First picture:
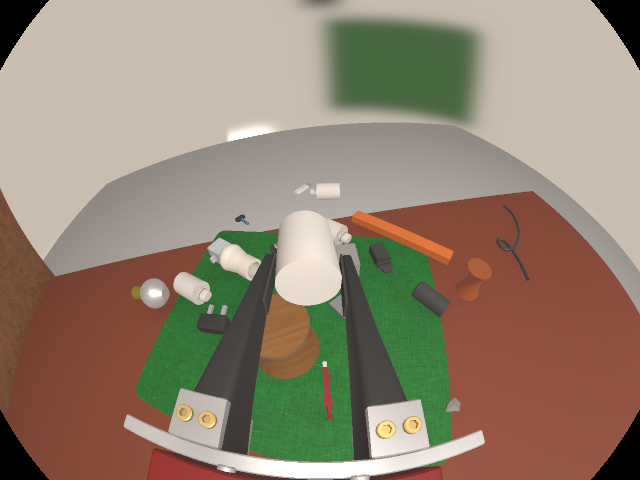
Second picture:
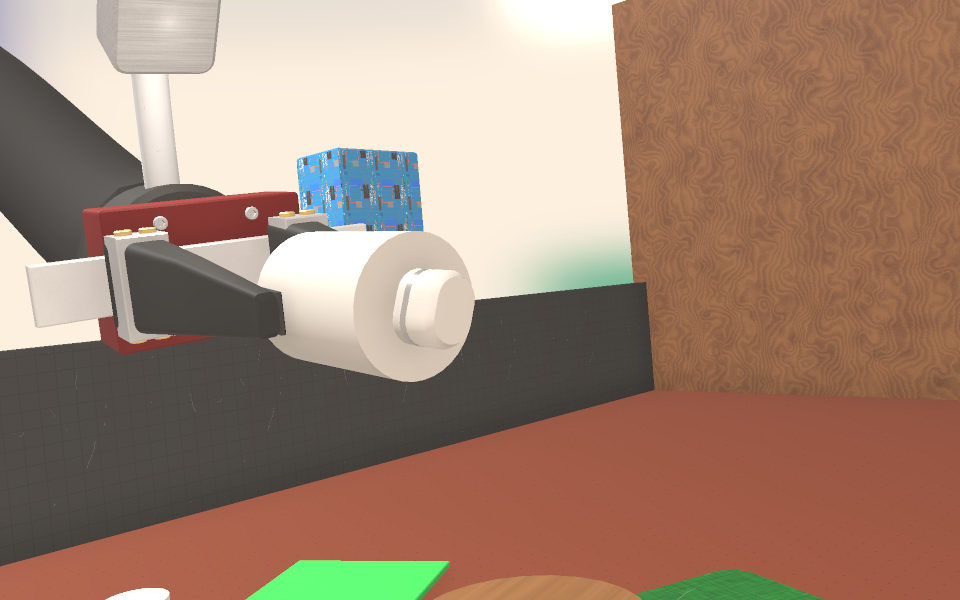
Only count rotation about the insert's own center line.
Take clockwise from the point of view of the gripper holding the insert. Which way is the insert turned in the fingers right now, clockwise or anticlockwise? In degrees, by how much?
Anticlockwise, 20.2 degrees

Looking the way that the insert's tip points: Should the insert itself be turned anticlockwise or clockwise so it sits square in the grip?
Clockwise

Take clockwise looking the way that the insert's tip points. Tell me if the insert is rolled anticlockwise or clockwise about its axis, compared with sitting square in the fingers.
Anticlockwise
